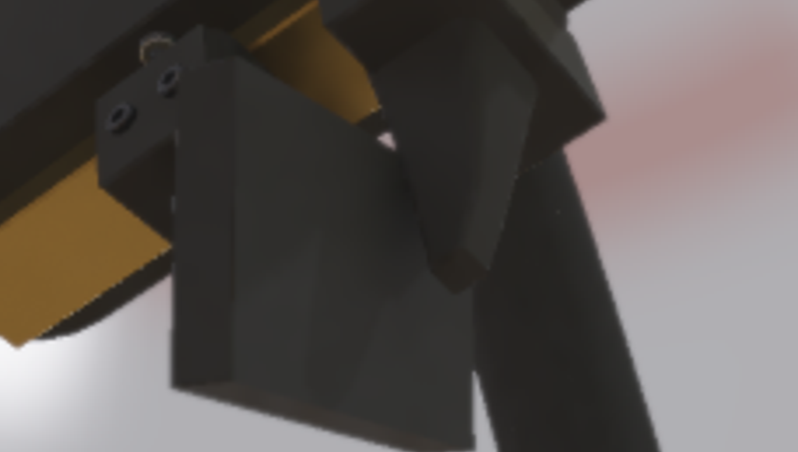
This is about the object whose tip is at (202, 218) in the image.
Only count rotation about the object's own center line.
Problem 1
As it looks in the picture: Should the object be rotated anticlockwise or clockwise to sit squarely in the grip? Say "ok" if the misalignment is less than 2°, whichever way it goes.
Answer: Anticlockwise
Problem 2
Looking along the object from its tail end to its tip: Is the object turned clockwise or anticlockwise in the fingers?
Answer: Anticlockwise
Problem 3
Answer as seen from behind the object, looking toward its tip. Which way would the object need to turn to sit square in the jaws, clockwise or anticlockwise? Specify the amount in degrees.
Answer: 23° clockwise
